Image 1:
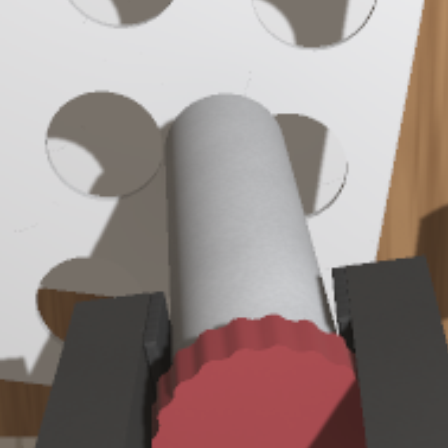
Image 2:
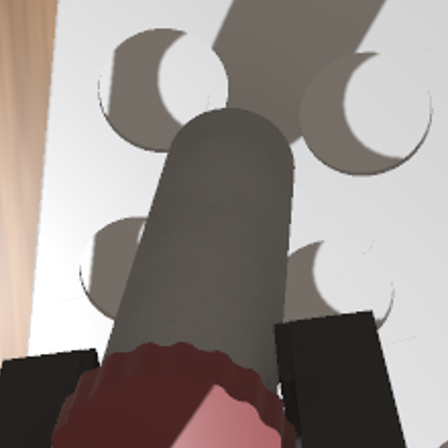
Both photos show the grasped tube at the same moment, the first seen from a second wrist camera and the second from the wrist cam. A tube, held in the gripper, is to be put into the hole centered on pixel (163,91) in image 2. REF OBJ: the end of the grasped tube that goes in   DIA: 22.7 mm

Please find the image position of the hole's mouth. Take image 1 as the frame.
(287, 169)
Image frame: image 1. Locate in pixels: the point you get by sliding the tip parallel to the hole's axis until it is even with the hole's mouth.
(226, 123)
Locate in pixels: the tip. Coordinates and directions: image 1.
(224, 148)
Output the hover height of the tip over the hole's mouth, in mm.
12.8 mm
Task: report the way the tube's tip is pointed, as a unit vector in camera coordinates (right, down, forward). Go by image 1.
[-0.01, -0.39, 0.92]
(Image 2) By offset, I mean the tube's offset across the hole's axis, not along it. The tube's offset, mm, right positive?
12.4 mm
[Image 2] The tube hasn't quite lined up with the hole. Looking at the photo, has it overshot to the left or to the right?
It has overshot to the right.
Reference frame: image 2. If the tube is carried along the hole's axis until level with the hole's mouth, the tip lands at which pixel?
(229, 141)
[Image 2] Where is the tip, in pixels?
(230, 166)
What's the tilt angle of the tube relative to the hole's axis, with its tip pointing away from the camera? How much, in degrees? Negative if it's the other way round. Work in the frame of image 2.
-1
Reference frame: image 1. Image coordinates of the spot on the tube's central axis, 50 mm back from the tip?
(242, 268)
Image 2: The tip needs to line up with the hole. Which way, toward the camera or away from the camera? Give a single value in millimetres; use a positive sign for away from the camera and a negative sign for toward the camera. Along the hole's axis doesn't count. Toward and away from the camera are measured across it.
-9.6
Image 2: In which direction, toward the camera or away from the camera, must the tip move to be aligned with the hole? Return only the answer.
toward
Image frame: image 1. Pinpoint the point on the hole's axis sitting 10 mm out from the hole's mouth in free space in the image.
(287, 189)
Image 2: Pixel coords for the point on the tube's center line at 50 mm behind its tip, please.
(205, 293)
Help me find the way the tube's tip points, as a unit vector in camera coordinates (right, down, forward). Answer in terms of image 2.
[0.17, -0.41, 0.90]
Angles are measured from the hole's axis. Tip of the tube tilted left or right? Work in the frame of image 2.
Right
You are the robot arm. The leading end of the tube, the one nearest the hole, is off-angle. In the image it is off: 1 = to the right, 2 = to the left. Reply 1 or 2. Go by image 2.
1
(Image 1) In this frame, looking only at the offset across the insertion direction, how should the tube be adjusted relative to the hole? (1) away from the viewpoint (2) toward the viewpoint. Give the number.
1
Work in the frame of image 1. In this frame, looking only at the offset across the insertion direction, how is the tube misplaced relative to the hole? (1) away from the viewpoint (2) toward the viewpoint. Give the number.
2
